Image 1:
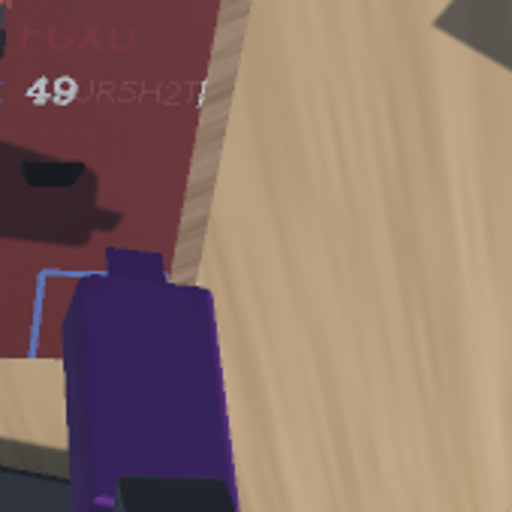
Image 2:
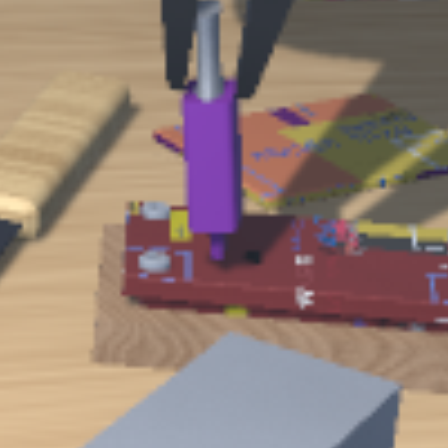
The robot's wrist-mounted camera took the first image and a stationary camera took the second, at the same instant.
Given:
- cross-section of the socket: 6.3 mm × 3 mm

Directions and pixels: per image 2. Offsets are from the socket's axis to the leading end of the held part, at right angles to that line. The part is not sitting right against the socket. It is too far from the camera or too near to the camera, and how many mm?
Too near to the camera, by 8.6 mm.
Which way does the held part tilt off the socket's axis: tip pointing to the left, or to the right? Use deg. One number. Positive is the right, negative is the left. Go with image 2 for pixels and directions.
8
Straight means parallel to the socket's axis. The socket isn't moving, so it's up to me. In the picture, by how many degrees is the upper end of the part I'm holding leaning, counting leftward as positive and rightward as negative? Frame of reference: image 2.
8°
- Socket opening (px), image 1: (51, 174)
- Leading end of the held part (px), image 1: (131, 258)
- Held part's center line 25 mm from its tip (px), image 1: (150, 466)
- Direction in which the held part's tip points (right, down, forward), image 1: [0.03, -0.79, 0.62]
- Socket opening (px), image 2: (253, 257)
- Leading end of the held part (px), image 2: (217, 254)
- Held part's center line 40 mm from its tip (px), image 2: (208, 47)
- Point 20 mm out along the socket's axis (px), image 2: (264, 158)
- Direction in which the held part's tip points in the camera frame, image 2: [0.06, 0.92, 0.38]
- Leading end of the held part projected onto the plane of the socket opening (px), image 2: (215, 272)
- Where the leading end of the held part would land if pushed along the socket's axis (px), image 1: (127, 234)
